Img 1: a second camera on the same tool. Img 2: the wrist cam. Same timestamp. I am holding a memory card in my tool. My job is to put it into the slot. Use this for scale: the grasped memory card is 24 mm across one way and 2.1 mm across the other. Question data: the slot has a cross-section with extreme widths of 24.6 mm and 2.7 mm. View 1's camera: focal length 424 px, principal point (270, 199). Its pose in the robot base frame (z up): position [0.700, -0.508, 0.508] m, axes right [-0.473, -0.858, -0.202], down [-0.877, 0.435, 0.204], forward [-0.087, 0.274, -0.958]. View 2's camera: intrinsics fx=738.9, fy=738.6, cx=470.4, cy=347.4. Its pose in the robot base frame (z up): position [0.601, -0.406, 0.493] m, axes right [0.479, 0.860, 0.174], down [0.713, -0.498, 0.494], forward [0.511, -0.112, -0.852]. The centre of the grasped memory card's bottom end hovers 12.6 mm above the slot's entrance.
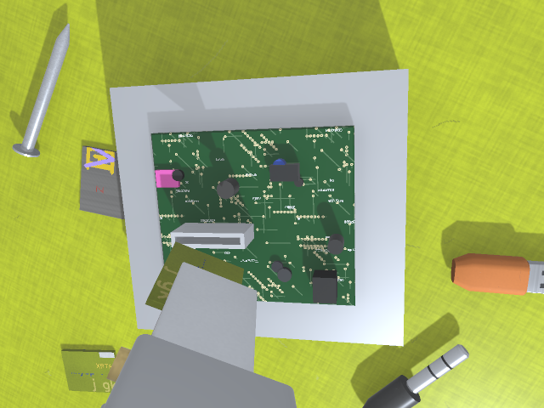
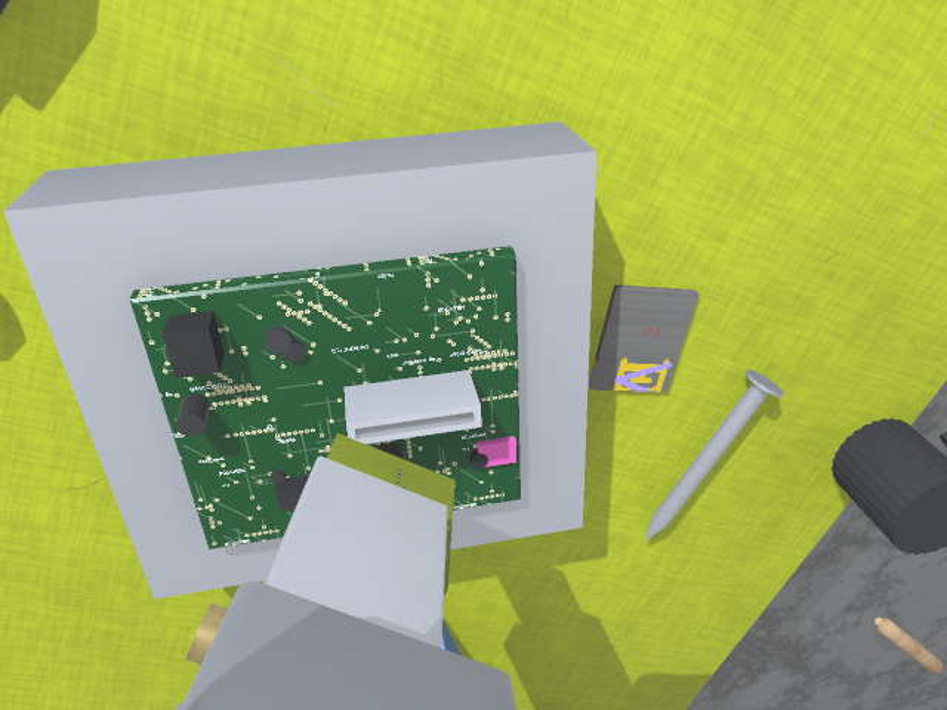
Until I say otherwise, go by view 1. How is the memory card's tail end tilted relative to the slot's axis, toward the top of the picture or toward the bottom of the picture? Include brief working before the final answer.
Leading end at (209, 257)
10 mm back along its center line: (204, 273)
If it were straight, that would be at (197, 268)
The difference has a component of 4.9 px toward the bottom of the picture
At about 3.09 px/mm, that's 4.9 / 3.09 = 1.6 mm
Its tail end leans asin(1.6 / 10) = 9° that way, so its leading end points toward the top of the picture
So: down
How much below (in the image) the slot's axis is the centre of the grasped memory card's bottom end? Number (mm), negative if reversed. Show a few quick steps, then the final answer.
Leading end at (209, 257), slot at (207, 240)
Gap along the axis ≈ 12.6 mm
Pushed straight in, it lands at (221, 245)
Its miss has a component of 4.2 px toward the bottom of the picture
Scale that way ≈ 2.68 px/mm
Offset = 4.2 / 2.68 = 1.6 mm
So: 1.6
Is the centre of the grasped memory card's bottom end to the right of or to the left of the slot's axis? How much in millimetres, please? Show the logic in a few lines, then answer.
Leading end at (209, 257), slot at (207, 240)
Gap along the axis ≈ 12.6 mm
Pushed straight in, it lands at (221, 245)
Its miss has a component of 14.0 px right
Scale that way ≈ 2.68 px/mm
Offset = 14.0 / 2.68 = 5.2 mm
So: right, 5.2 mm
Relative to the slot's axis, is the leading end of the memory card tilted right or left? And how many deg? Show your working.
Leading end at (209, 257)
10 mm back along its center line: (204, 273)
If it were straight, that would be at (197, 268)
The difference has a component of 5.8 px right
At about 3.11 px/mm, that's 5.8 / 3.11 = 1.9 mm
Its tail end leans asin(1.9 / 10) = 11° that way, so its leading end points left
So: left, 11°
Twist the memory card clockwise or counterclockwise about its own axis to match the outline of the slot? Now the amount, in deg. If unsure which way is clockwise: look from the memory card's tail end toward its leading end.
counterclockwise, 28°
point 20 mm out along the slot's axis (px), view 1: (185, 259)
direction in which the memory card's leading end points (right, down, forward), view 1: [0.01, -0.36, 0.93]
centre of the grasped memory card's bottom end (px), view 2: (394, 460)
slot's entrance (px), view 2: (415, 425)
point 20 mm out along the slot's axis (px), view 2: (427, 489)
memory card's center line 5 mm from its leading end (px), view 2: (391, 474)
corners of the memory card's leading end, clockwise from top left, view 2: (337, 432), (455, 479), (450, 488), (333, 441)
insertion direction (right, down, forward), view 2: [-0.17, -0.49, 0.85]
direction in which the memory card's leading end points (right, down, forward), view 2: [0.01, -0.36, 0.93]
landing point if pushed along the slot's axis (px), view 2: (389, 422)
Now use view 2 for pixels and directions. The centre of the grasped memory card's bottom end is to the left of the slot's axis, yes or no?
yes
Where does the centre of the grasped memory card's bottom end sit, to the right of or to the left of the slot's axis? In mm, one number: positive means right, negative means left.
-5.1
